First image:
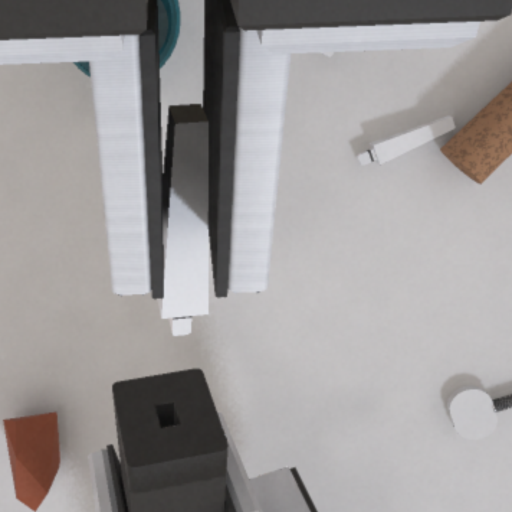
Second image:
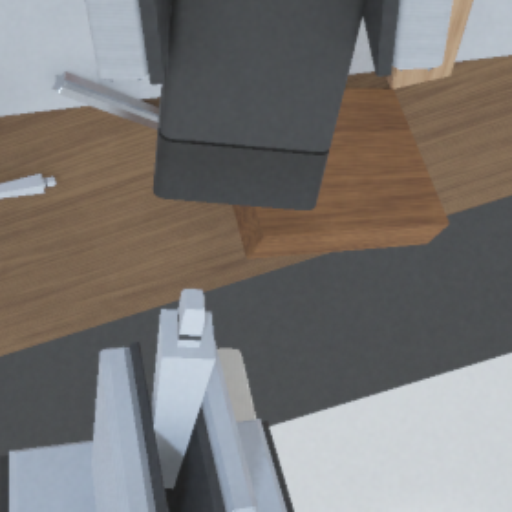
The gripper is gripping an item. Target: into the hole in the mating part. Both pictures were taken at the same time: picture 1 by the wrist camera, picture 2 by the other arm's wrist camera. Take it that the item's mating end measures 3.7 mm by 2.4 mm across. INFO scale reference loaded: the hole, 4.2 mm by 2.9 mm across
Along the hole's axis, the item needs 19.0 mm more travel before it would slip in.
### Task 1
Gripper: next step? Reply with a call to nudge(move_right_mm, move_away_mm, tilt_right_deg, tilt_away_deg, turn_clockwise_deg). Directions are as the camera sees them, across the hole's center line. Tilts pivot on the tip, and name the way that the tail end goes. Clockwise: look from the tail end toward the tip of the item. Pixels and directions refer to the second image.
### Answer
nudge(1.4, 1.7, 2, 2, -3)

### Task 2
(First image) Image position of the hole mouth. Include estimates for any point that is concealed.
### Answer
(167, 414)

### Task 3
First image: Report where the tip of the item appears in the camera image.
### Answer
(178, 327)

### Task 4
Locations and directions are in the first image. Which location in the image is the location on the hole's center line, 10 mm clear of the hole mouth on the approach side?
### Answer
(165, 368)

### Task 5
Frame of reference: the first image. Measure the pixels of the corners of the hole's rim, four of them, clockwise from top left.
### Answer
(155, 405), (173, 401), (180, 423), (160, 427)

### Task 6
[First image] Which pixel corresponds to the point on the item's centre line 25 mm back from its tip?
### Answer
(186, 156)

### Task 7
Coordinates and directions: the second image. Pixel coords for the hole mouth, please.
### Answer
(232, 149)

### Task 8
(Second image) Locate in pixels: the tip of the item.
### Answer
(194, 299)

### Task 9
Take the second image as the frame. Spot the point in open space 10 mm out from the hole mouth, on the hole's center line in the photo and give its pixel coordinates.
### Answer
(219, 227)

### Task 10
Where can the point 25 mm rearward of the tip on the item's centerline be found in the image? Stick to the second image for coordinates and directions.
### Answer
(164, 449)

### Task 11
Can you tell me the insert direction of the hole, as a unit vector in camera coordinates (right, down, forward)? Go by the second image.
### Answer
[0.14, -0.84, -0.52]

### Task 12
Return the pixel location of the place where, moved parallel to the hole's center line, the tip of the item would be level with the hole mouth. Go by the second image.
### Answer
(216, 158)

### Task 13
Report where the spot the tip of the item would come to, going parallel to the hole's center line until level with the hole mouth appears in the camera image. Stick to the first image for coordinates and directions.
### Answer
(180, 420)

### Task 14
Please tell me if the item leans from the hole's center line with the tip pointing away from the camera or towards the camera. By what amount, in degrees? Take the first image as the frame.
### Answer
away, 1.7°

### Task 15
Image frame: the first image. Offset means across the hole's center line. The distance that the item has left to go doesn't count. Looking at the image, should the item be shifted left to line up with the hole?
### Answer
Yes
